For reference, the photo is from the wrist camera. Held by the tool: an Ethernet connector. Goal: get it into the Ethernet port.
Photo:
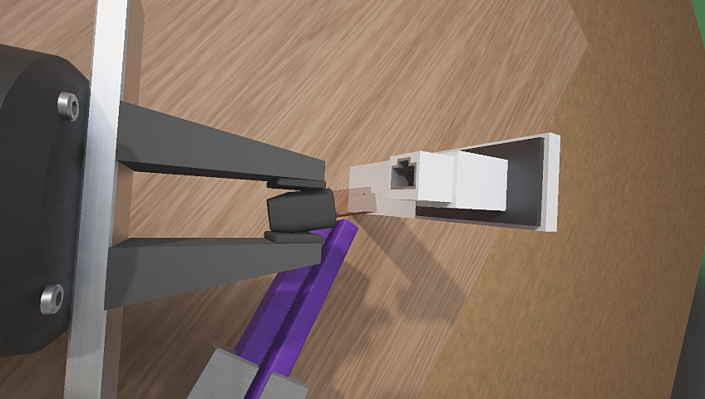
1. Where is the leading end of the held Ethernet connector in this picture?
(370, 202)

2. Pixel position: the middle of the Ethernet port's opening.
(402, 176)

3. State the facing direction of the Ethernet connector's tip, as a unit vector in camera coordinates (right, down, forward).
[0.94, -0.11, 0.32]

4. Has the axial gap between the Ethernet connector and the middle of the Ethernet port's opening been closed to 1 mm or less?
No

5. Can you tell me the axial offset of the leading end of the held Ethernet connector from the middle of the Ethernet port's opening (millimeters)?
10.3 mm

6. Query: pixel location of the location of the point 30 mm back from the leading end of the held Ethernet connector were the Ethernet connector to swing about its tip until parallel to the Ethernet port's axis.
(288, 197)

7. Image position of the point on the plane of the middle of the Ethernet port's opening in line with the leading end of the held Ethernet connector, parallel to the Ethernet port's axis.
(393, 203)

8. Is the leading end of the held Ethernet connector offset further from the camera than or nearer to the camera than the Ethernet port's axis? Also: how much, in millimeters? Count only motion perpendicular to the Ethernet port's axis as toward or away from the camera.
Further, 4.3 mm

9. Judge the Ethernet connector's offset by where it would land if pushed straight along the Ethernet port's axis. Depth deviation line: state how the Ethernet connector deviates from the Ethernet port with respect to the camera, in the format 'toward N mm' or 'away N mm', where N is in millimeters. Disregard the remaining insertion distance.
away 4.3 mm

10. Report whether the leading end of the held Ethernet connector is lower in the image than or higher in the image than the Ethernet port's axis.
Lower

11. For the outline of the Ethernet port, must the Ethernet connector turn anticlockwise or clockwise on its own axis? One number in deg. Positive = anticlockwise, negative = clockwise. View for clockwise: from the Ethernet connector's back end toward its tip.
-2

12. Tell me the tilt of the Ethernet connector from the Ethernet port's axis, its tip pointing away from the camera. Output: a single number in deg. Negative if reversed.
-10

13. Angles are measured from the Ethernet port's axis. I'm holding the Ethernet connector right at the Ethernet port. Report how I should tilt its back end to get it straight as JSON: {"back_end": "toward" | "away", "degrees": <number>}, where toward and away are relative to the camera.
{"back_end": "toward", "degrees": 10}

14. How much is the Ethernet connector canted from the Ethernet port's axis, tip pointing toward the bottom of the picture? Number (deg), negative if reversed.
-10
